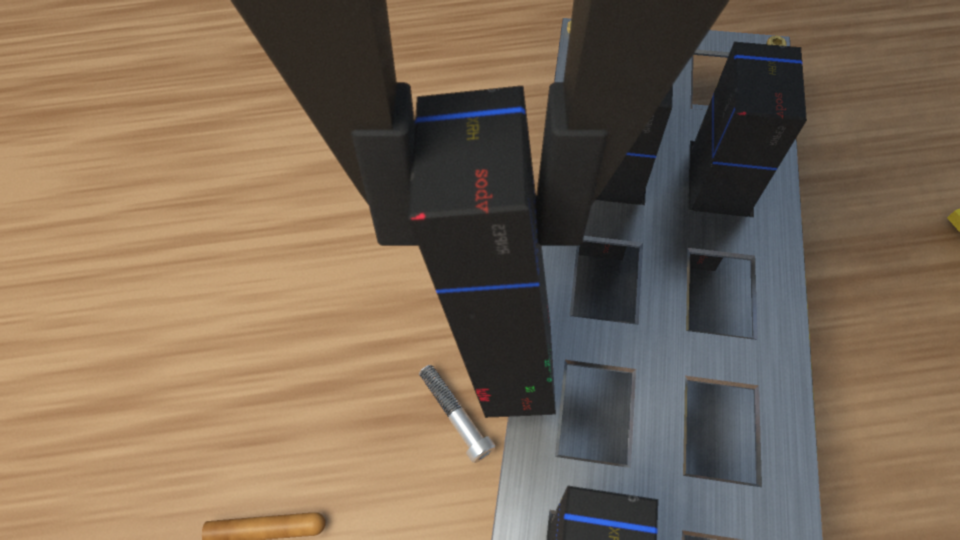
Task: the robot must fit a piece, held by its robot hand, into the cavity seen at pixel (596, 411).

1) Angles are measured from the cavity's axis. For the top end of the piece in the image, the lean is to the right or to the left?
left

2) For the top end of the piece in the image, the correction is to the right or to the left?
right

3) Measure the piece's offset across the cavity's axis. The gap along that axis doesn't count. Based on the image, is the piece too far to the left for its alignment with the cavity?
Yes

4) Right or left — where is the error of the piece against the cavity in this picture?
Left

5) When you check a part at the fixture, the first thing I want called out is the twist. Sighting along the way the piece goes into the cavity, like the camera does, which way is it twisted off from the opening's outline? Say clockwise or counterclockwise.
counterclockwise

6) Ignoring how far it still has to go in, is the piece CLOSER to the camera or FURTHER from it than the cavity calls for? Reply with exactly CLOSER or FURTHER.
FURTHER

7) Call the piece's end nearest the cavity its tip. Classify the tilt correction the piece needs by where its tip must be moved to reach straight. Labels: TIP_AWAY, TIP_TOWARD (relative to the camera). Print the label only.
TIP_AWAY

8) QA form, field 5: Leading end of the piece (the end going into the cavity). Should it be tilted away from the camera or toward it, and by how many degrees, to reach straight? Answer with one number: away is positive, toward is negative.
3°
